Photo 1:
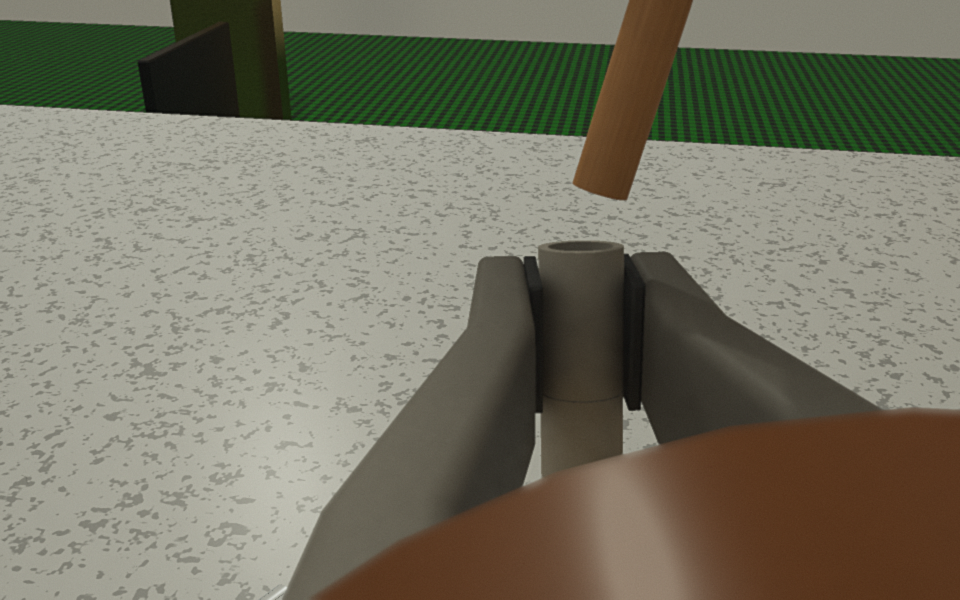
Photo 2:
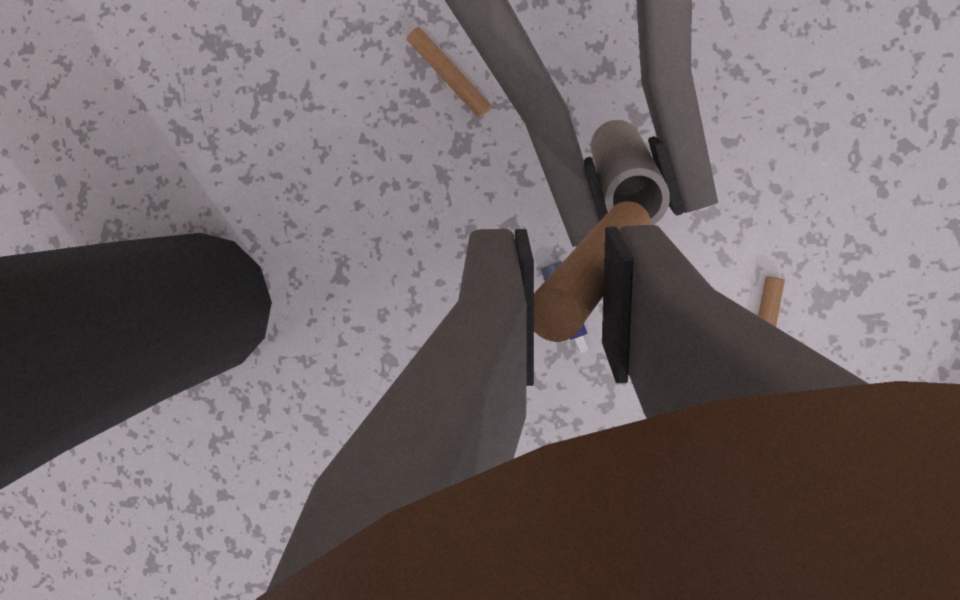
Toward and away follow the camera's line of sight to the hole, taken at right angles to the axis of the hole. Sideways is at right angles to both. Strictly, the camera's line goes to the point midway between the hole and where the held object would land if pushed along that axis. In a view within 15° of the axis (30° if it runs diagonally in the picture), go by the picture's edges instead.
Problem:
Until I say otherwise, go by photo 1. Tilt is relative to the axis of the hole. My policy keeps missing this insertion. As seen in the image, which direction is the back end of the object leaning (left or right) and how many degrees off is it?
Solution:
Right, 17.7 degrees

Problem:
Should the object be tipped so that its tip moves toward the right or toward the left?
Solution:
Its tip should move toward the right.

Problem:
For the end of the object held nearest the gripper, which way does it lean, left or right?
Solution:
right

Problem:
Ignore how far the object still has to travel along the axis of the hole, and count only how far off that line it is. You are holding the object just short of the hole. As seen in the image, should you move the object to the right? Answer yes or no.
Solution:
No

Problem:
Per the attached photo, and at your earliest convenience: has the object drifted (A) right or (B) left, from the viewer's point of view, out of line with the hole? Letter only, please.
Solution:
A

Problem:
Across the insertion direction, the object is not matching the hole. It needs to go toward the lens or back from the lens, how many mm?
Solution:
Toward the lens, 2 mm.

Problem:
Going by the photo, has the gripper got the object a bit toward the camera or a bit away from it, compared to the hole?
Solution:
A bit away from the camera, 2 mm.

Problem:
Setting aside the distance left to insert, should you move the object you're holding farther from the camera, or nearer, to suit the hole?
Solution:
Nearer

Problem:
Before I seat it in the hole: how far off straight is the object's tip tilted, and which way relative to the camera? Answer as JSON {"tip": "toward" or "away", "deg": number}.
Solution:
{"tip": "away", "deg": 4.0}

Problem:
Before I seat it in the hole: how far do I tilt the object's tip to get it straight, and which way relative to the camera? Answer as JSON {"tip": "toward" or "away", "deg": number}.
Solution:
{"tip": "toward", "deg": 4.0}

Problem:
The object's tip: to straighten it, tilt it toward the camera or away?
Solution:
Toward, by 4.0°.
